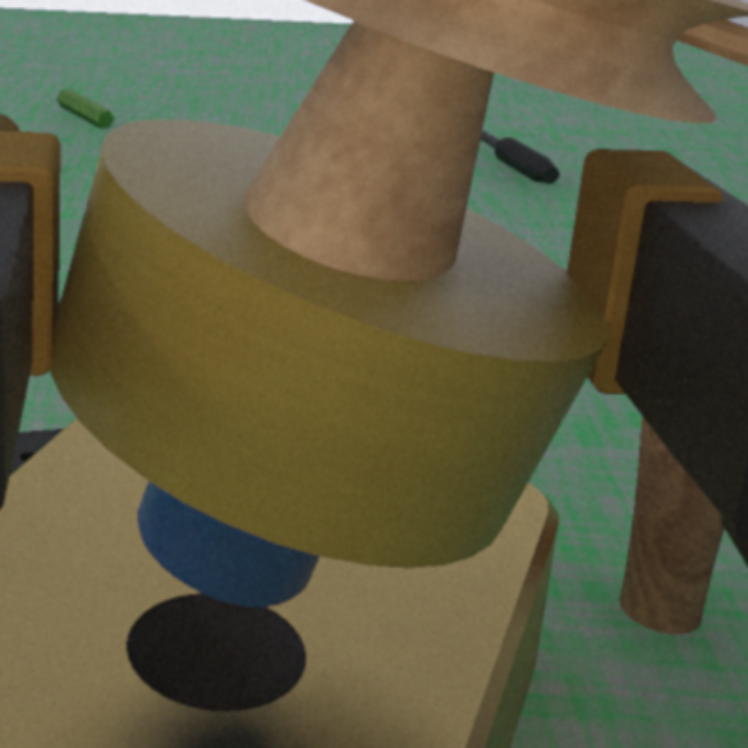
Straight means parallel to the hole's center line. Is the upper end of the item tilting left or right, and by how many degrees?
Right, 16 degrees
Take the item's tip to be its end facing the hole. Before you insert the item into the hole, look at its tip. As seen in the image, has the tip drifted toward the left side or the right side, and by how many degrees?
The left side, 16 degrees
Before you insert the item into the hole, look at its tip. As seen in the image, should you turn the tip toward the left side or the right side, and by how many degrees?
The right side, 16 degrees
